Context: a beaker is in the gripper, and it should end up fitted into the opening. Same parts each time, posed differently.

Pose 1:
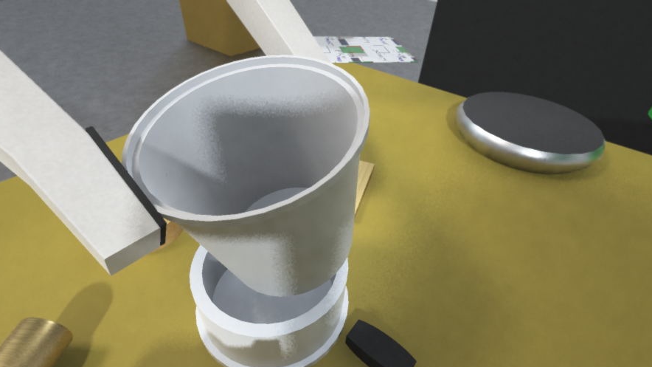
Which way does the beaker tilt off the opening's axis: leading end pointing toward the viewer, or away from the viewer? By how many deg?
away, 8.8°
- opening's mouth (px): (271, 260)
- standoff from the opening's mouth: 6.2 mm

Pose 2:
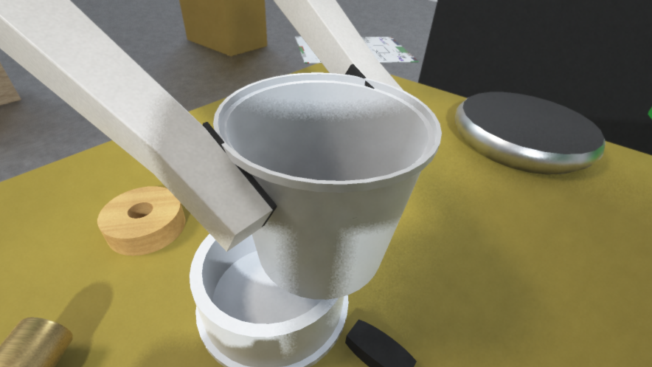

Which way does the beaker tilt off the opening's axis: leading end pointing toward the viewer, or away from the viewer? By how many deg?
away, 0.2°
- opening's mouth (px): (271, 260)
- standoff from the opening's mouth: 2.6 mm

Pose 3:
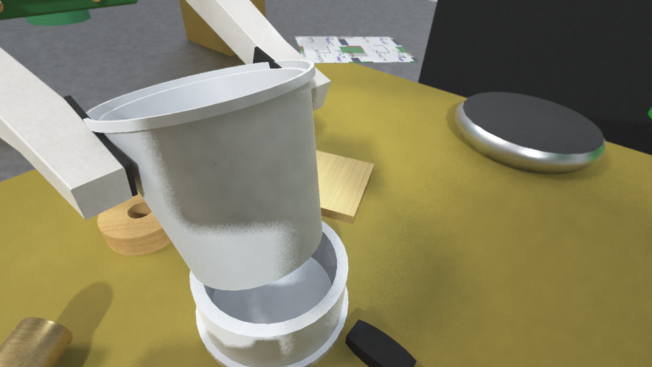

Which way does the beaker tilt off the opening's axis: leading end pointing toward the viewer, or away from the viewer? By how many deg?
toward, 13.4°
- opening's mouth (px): (271, 260)
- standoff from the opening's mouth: 8.6 mm

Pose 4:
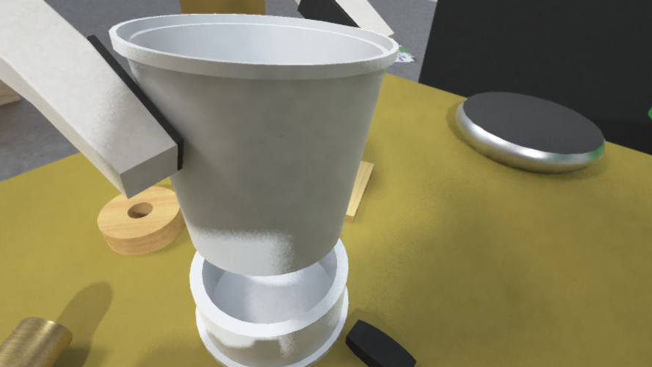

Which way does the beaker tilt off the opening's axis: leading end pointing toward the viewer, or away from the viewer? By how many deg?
toward, 5.9°
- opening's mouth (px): (271, 260)
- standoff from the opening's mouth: 21.7 mm

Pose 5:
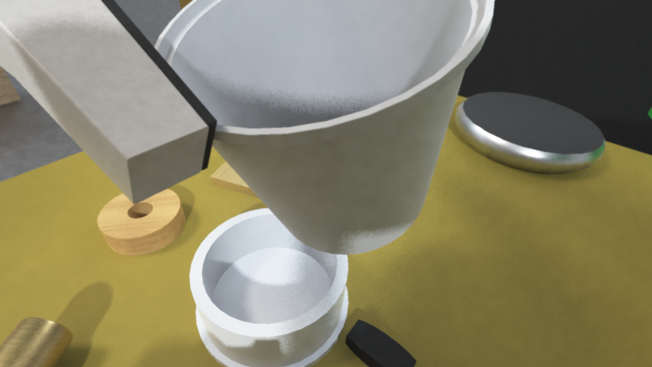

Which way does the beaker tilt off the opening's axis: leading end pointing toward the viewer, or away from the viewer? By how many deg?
away, 14.8°
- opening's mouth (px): (271, 260)
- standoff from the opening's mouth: 31.2 mm

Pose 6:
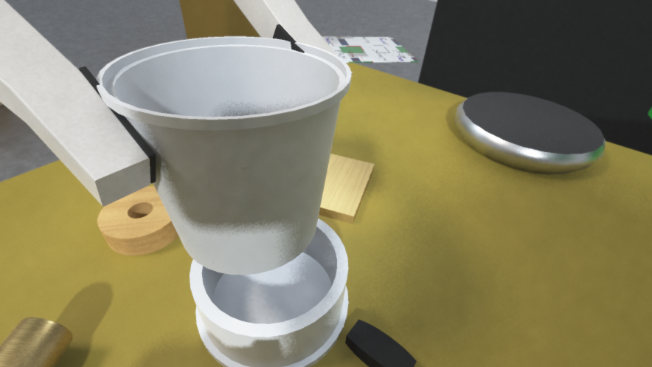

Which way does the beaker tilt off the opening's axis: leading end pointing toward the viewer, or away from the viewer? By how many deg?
toward, 2.0°
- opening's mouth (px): (271, 260)
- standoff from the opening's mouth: 12.6 mm

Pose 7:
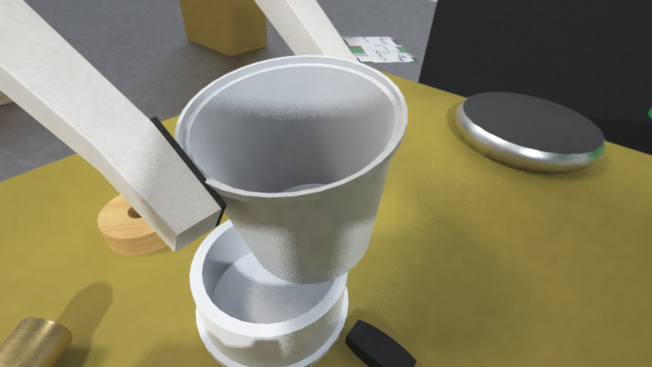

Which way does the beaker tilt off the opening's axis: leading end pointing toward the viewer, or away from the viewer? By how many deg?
away, 7.9°
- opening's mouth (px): (271, 260)
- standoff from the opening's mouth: 5.0 mm

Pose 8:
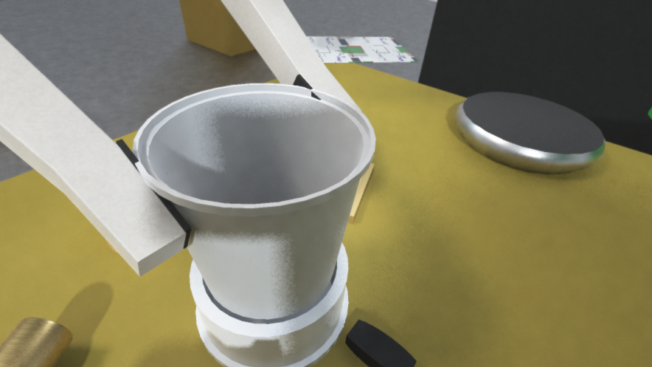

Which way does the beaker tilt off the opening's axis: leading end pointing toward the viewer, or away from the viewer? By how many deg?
0.0°
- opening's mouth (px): (271, 260)
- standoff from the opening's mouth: 0.7 mm
